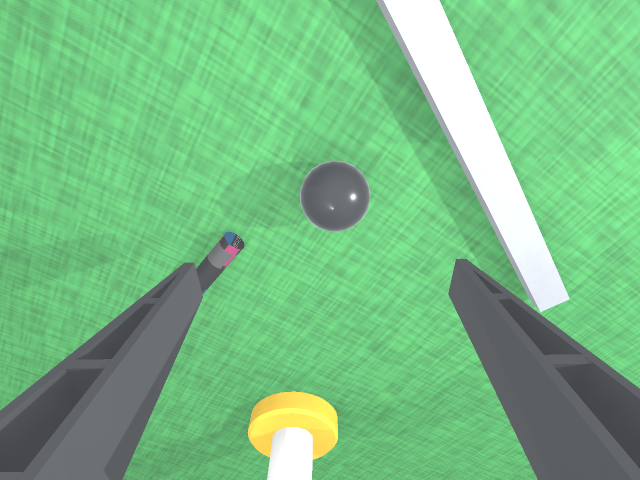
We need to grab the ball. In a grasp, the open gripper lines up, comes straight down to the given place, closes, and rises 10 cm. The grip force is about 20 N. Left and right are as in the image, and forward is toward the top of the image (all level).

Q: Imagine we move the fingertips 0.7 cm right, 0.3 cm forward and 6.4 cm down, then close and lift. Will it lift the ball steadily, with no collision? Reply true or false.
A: false
